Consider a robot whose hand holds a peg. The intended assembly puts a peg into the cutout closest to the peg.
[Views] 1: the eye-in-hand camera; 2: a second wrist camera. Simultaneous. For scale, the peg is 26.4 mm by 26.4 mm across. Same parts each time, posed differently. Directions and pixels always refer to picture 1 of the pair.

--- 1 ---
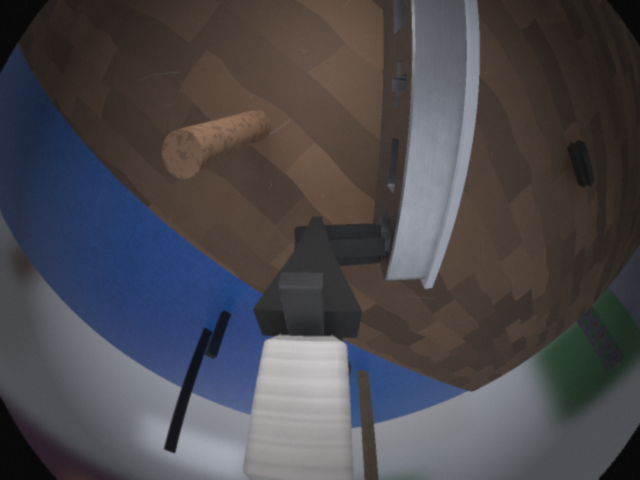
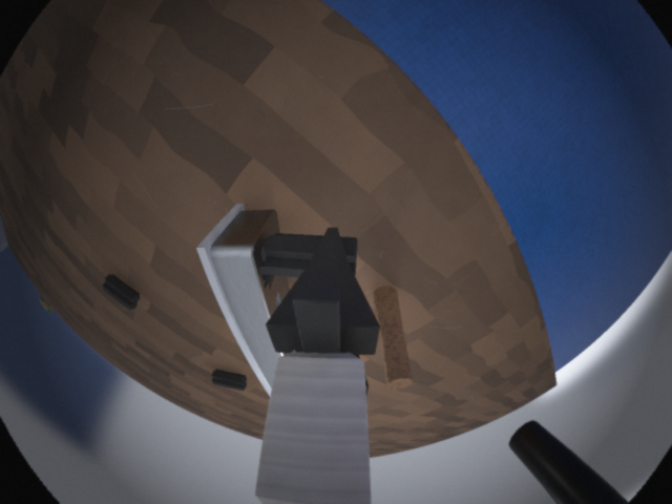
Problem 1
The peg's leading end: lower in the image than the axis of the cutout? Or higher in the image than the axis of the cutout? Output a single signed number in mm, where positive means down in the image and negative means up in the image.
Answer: 6.0
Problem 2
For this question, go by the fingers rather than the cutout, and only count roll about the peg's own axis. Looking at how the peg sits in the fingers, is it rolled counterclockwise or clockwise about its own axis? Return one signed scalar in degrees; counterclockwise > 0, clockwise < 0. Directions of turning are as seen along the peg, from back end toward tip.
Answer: 23.5
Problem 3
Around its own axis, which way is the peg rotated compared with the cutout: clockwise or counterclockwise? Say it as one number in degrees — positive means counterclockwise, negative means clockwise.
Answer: 23.5
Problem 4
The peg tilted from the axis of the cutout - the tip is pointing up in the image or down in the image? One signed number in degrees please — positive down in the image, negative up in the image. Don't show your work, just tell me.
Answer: -2.7
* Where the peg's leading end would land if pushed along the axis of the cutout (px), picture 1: (382, 242)
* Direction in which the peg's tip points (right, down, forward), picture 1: [1.00, -0.05, 0.09]

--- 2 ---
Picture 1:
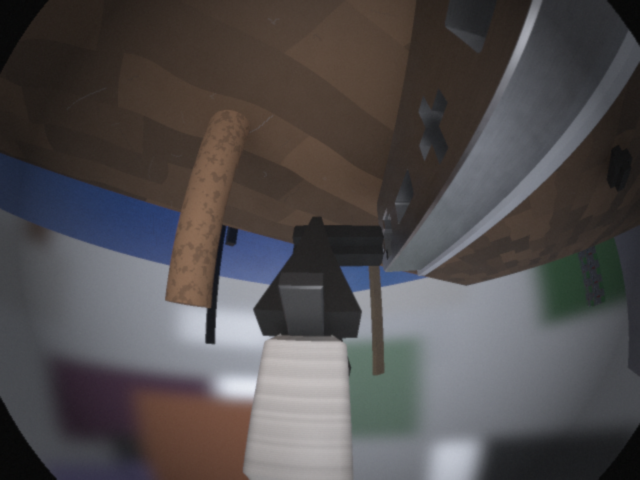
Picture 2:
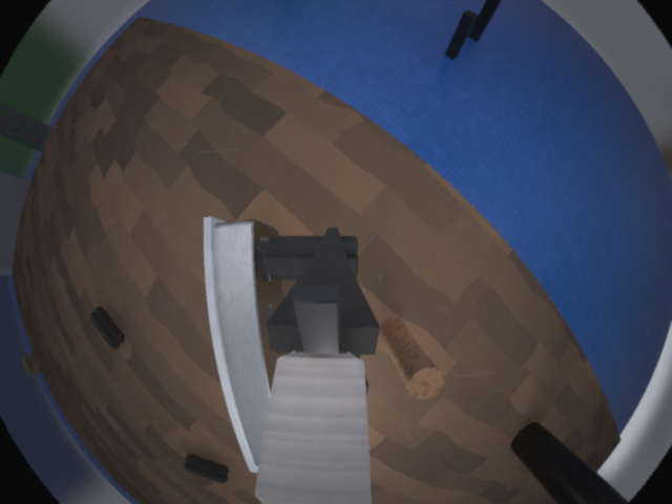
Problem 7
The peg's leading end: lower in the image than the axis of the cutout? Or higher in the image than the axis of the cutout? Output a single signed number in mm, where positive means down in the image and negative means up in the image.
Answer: 7.3
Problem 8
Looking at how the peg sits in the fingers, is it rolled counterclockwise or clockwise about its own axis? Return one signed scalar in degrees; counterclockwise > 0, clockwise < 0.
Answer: -9.7
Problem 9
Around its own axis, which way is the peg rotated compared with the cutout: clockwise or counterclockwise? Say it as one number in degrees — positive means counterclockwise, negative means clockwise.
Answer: 25.7
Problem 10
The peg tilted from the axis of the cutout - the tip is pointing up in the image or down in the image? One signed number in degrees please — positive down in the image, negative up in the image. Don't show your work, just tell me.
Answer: 1.9
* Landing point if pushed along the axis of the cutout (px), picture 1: (387, 245)
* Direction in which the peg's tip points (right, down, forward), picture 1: [1.00, 0.00, 0.00]
